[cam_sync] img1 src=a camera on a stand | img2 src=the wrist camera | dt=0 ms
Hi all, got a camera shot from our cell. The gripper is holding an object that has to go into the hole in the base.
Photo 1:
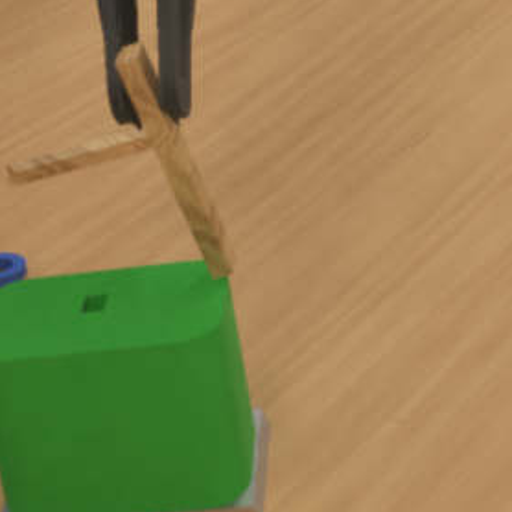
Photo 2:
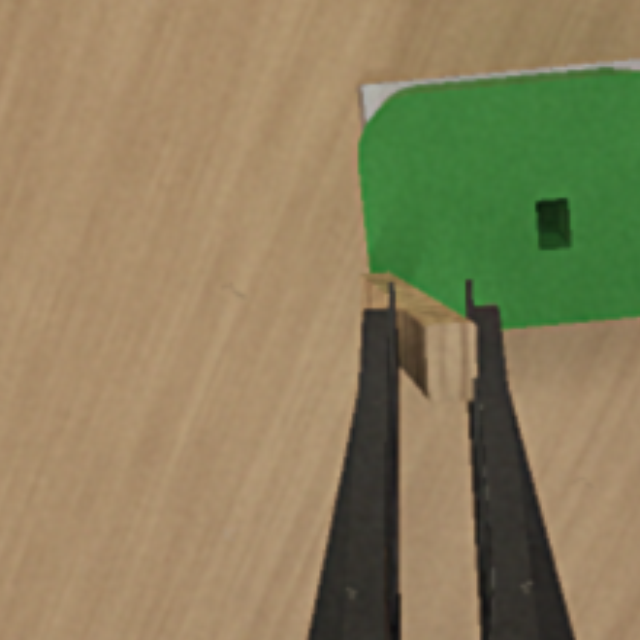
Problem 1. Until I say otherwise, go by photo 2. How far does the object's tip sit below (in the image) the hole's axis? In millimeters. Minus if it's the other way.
11
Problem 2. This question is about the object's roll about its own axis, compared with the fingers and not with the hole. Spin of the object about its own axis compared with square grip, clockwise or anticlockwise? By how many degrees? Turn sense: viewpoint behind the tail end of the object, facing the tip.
Anticlockwise, 0.7°
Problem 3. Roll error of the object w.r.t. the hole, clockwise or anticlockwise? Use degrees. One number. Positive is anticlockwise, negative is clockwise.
-3.8
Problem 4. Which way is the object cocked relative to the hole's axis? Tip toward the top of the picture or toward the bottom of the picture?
Down
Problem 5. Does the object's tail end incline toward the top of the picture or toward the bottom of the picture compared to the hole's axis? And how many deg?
Up, 7.7°
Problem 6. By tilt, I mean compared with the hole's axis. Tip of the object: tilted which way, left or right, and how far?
10.7° to the left
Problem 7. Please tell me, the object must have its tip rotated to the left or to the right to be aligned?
To the right.
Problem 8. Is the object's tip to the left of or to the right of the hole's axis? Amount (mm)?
Left, 26 mm
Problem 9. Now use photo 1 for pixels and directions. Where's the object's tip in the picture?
x=224, y=266
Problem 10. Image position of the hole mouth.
x=94, y=303
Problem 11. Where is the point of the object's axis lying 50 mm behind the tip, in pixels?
x=133, y=63
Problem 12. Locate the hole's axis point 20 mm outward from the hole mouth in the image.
x=76, y=216
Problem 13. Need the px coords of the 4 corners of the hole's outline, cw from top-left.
x=85, y=296, x=108, y=293, x=103, y=310, x=80, y=313
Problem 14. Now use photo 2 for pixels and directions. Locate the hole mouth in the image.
x=553, y=224
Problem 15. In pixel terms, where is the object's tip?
x=376, y=298
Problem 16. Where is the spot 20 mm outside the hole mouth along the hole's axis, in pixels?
x=574, y=252
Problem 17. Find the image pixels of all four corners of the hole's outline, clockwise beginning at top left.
x=535, y=200, x=568, y=197, x=572, y=248, x=538, y=251
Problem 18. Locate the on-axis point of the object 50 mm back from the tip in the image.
x=446, y=358
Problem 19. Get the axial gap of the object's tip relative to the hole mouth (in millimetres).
1 mm
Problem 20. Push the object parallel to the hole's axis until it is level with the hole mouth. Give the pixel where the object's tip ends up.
x=376, y=296
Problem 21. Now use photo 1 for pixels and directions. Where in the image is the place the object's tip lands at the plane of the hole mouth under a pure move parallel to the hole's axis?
x=225, y=270
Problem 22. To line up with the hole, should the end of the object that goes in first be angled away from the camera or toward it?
toward
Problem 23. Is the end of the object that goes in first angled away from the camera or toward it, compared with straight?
away
